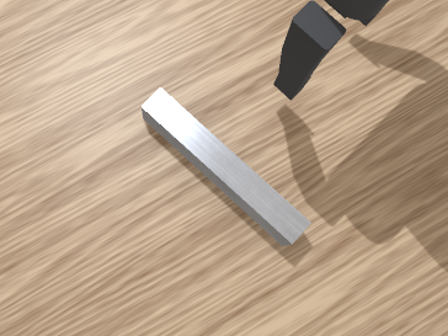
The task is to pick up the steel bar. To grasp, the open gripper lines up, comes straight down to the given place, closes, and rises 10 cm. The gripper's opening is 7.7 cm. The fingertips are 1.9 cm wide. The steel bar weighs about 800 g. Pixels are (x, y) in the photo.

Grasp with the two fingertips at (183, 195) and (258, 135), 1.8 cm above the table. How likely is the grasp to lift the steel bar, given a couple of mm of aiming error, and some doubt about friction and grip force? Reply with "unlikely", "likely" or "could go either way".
likely
